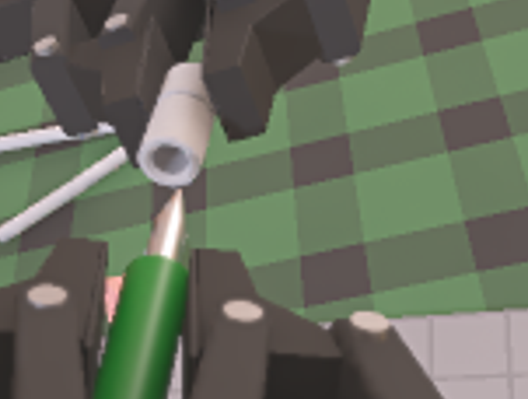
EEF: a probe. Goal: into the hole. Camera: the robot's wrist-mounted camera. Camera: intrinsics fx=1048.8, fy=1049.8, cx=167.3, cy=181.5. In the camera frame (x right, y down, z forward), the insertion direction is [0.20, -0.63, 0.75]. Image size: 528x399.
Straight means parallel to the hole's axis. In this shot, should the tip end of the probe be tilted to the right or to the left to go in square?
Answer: It should be tilted to the right.
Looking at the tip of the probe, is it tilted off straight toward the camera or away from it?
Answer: Toward
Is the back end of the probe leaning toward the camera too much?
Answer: No
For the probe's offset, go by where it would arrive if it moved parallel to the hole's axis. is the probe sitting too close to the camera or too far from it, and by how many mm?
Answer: too close to the camera, 3.7 mm
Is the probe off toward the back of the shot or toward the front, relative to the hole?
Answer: Toward the front
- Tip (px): (179, 190)
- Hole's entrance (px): (168, 163)
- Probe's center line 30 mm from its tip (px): (142, 344)
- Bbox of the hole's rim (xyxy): [150, 148, 187, 177]
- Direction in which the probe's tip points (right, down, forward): [0.17, -0.69, 0.71]
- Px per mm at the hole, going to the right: 6.1
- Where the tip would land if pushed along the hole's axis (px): (190, 152)
